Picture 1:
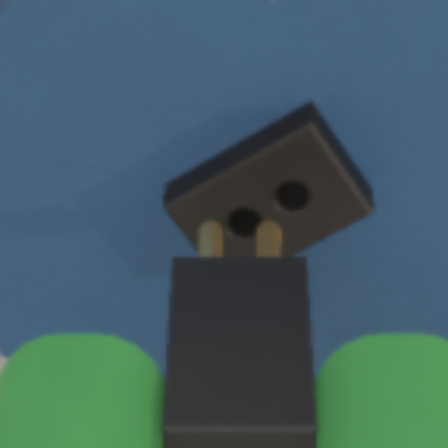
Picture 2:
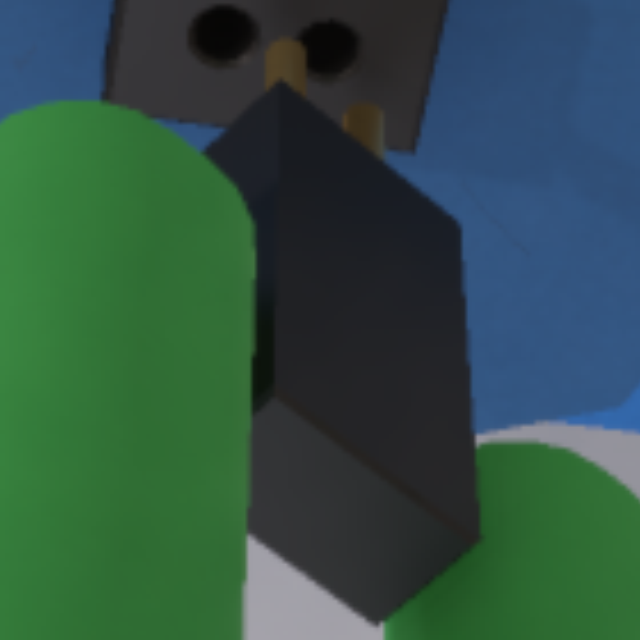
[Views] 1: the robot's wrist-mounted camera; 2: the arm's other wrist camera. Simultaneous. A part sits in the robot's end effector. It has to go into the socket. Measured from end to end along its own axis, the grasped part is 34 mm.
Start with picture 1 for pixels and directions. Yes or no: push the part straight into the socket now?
No. Twist the part 33° anticlockwise, as seen from its tail end. Shift the part 2 mm to the right and 1 mm toward the viewer. Then slide it straight in.
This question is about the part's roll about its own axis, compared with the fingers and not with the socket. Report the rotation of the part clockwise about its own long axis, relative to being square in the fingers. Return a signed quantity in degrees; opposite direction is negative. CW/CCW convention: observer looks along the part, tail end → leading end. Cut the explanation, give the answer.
0
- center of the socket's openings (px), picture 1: [268, 211]
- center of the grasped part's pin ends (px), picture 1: [239, 230]
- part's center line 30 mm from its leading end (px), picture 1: [239, 432]
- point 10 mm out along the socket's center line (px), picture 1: [266, 269]
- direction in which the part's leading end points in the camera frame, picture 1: [0.00, -0.56, 0.83]
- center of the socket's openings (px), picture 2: [276, 44]
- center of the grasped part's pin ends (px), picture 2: [325, 88]
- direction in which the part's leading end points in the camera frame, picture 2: [0.00, -0.56, 0.83]
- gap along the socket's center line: 2 mm
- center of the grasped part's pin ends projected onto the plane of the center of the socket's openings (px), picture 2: [324, 65]
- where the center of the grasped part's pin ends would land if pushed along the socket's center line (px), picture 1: [240, 218]
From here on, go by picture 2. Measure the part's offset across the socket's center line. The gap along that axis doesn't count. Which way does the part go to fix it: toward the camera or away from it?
Toward the camera, 1 mm.
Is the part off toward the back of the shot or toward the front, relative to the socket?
Toward the back
